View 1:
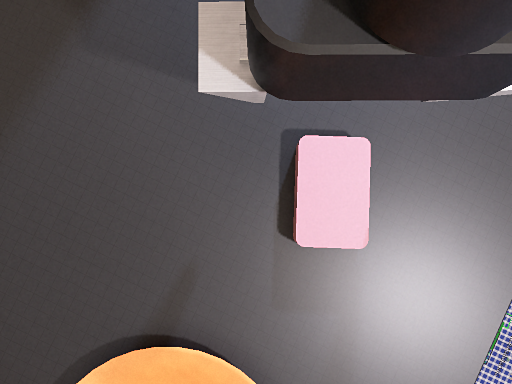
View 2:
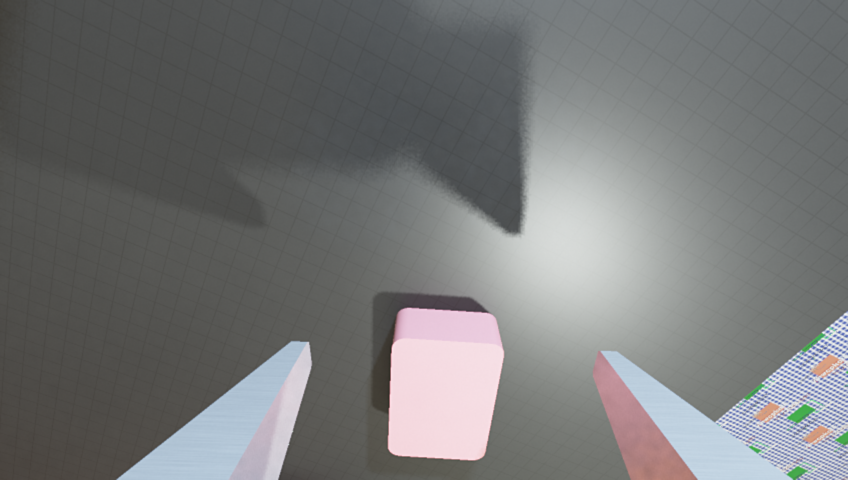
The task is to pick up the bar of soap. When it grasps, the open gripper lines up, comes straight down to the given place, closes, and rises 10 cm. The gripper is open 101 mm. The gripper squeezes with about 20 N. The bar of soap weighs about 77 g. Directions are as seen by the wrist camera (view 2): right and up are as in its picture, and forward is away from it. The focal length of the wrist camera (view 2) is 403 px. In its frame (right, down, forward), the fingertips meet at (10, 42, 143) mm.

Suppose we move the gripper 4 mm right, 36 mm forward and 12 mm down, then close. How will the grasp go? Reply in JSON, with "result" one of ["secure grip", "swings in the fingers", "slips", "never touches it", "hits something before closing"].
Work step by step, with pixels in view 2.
Open fingertips: (341, 357) and (569, 364)
Their height above the table: 31 mm
Way in: clear.
Between the pads: nothing. They close 7 mm short of it.
Answer: {"result": "never touches it"}

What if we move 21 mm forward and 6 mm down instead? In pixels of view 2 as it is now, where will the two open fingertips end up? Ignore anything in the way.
(324, 353) and (573, 361)

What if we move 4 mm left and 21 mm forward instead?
(315, 338) and (563, 345)

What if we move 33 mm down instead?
(310, 444) and (595, 453)

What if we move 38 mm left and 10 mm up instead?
(201, 324) and (486, 332)
